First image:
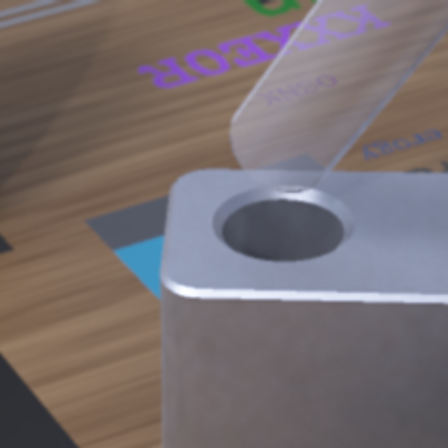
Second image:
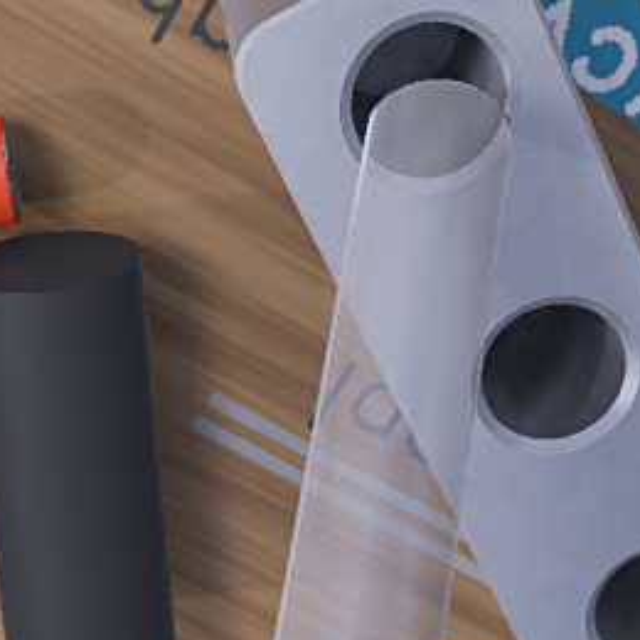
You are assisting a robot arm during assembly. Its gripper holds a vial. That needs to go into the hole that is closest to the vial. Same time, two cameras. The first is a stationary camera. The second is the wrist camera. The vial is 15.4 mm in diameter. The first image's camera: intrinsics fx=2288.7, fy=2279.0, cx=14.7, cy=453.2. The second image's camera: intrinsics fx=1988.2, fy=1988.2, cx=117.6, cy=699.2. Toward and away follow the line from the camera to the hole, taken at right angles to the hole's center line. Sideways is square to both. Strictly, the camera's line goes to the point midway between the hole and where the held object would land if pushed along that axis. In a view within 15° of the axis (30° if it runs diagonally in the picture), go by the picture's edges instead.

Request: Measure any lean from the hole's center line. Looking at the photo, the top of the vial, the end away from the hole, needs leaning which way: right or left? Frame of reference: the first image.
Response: left
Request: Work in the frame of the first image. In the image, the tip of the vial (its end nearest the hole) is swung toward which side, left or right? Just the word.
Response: left
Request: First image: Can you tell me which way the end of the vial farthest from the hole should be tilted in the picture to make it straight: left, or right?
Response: Left
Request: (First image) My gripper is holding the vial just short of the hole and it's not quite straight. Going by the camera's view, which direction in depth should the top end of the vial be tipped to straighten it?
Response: Away from the camera
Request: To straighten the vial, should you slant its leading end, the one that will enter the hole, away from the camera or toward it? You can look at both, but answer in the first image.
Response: toward
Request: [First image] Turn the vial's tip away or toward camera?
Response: toward
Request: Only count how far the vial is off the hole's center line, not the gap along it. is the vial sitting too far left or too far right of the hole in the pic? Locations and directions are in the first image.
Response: too far left
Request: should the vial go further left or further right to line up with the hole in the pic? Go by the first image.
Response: further right
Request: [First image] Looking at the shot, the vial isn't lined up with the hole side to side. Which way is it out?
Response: Left
